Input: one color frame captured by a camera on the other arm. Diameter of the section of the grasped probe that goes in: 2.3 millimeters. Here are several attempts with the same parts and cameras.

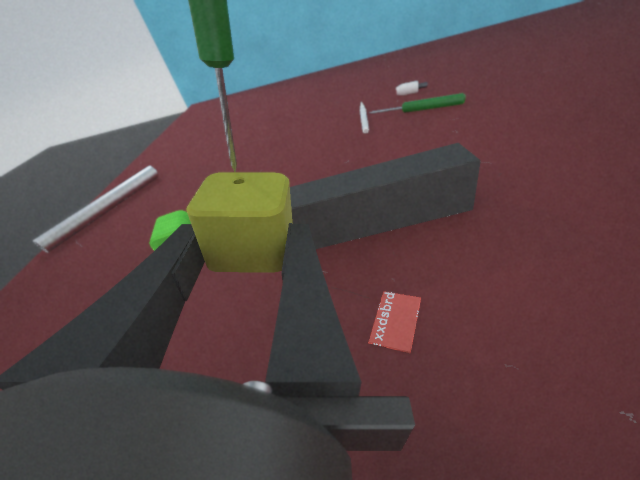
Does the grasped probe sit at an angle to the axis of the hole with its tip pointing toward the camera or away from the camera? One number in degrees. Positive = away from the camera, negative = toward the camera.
-0.4
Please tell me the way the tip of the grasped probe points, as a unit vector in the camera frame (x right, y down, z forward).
[-0.04, 0.77, 0.64]

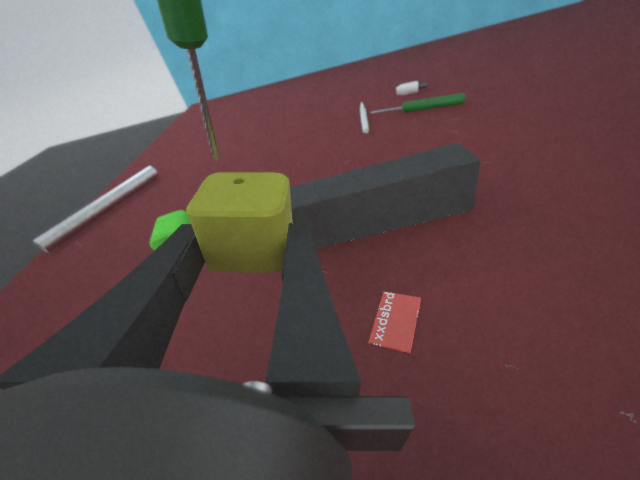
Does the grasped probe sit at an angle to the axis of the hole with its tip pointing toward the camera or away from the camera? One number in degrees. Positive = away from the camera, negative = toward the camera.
7.2
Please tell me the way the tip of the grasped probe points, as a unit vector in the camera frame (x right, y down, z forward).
[-0.05, 0.67, 0.74]

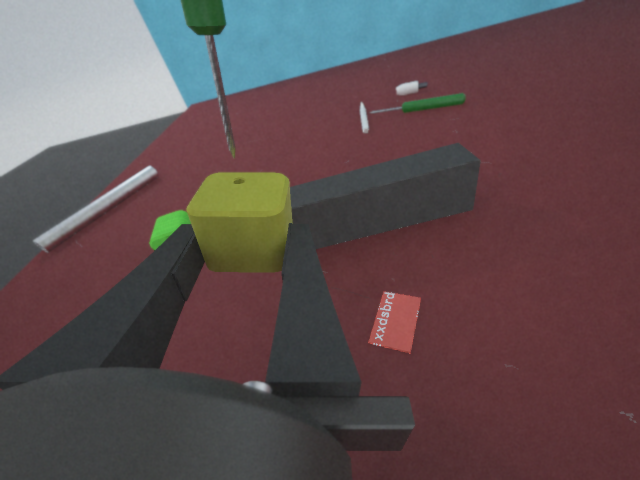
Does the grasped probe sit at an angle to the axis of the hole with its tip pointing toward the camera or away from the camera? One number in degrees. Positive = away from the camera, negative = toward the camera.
0.0
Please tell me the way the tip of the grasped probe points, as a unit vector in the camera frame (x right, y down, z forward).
[0.00, 0.75, 0.66]

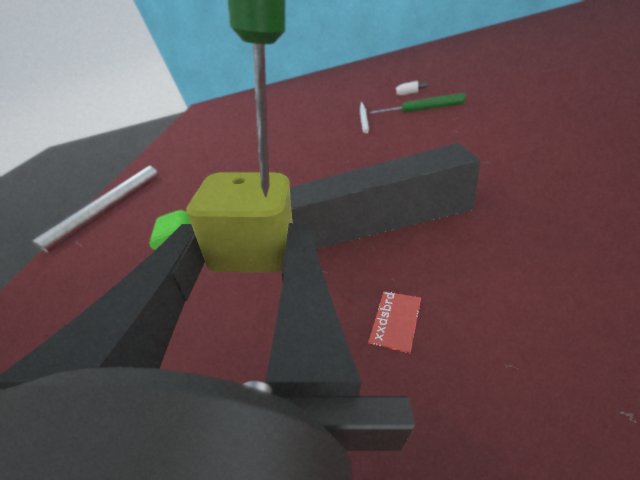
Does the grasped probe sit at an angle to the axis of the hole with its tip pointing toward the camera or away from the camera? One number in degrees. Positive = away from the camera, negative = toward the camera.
2.0
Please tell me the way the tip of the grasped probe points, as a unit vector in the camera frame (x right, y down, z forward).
[-0.09, 0.74, 0.66]
